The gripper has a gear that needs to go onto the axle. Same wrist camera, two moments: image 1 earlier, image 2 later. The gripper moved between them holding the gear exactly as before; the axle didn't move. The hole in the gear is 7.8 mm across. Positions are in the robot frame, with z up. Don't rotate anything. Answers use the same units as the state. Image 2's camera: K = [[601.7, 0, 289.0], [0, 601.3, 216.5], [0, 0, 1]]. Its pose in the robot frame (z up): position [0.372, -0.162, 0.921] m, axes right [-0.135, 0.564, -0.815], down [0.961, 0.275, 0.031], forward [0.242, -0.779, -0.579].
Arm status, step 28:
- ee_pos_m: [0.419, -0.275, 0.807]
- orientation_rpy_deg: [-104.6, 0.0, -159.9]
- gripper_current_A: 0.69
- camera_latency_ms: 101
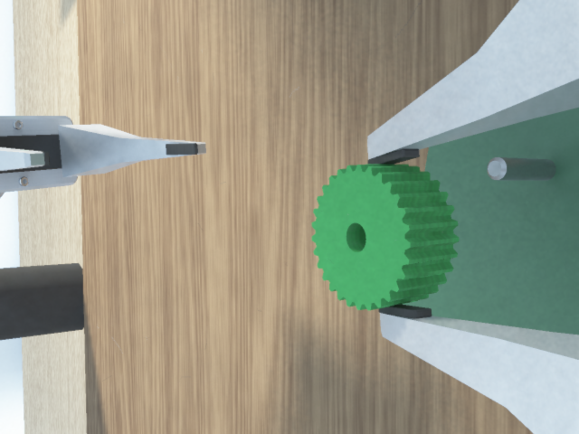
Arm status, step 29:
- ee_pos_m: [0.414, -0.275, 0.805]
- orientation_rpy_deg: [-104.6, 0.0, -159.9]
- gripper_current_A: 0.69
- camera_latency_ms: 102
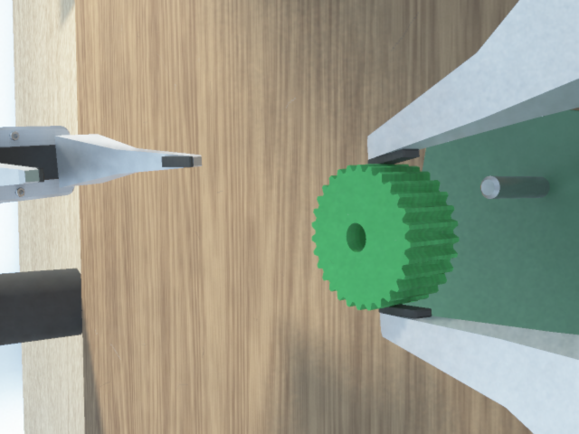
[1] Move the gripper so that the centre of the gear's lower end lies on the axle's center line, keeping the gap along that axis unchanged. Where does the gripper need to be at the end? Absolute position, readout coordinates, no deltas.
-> [0.401, -0.273, 0.805]
